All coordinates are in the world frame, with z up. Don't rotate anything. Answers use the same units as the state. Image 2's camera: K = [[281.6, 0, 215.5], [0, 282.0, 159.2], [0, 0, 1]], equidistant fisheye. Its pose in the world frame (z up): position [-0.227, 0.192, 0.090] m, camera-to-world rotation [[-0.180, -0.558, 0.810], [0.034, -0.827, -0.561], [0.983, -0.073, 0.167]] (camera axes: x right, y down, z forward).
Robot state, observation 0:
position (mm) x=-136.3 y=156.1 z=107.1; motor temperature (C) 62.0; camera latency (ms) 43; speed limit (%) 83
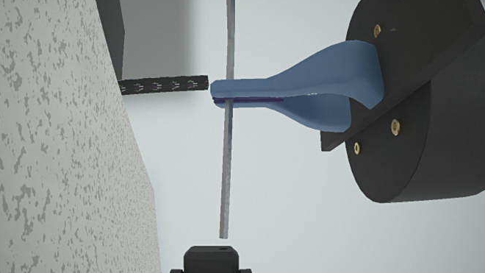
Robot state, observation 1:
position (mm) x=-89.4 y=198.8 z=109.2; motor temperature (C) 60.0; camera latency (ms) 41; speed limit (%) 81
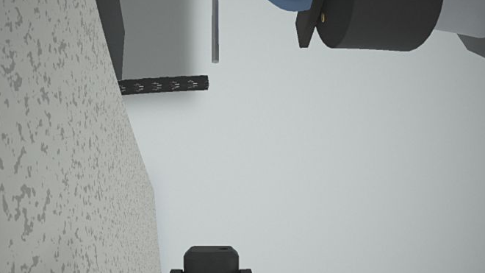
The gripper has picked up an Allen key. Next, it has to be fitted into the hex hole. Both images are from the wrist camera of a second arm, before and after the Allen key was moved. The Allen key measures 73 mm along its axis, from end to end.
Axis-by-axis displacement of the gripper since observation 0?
x=46.9 y=42.7 z=2.1

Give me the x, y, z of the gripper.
x=-89.4 y=198.8 z=109.2
